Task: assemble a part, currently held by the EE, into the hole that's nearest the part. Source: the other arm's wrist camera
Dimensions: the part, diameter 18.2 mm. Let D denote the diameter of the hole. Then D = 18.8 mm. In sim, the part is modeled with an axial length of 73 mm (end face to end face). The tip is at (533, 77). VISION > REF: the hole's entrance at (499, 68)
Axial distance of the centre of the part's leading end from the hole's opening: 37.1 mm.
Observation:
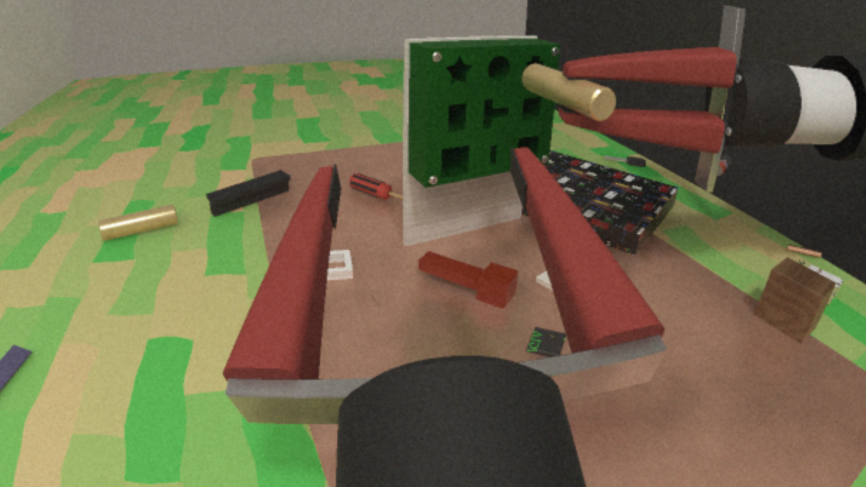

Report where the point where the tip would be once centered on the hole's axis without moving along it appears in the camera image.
(531, 79)

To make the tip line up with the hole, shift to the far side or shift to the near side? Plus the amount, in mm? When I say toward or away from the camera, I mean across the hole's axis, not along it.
1.2 mm to the near side

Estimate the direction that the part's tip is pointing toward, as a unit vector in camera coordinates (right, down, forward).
[-0.35, -0.27, 0.89]

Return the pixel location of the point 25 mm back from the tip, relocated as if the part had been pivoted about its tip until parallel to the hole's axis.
(558, 85)

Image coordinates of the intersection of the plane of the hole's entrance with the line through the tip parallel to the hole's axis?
(501, 66)

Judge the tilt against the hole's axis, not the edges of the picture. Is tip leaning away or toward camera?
away

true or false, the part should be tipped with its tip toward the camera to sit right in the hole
true

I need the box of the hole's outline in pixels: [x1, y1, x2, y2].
[488, 55, 509, 81]
